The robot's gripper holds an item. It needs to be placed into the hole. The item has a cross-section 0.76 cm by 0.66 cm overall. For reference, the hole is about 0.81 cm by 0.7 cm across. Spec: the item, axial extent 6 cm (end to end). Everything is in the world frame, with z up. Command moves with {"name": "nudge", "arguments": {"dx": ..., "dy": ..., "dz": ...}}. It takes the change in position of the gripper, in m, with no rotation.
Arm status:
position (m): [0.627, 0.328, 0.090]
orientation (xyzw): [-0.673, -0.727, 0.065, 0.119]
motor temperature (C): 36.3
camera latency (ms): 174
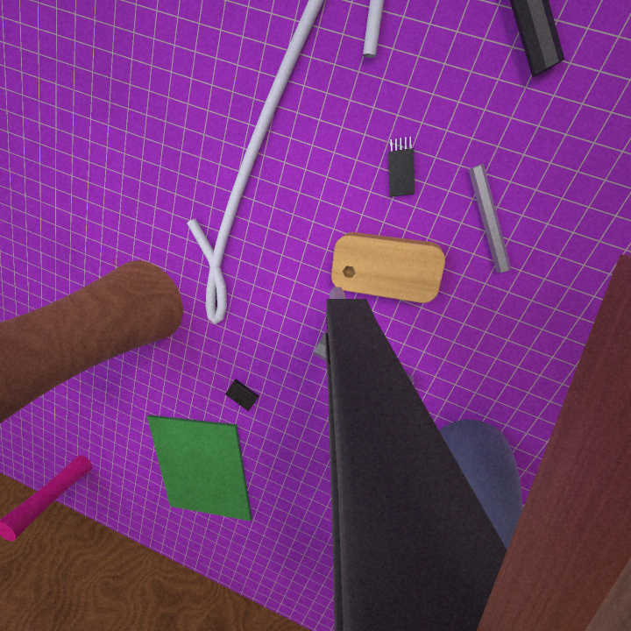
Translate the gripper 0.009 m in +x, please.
{"name": "nudge", "arguments": {"dx": 0.009, "dy": 0.000, "dz": 0.000}}
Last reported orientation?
[-0.673, -0.727, 0.065, 0.119]
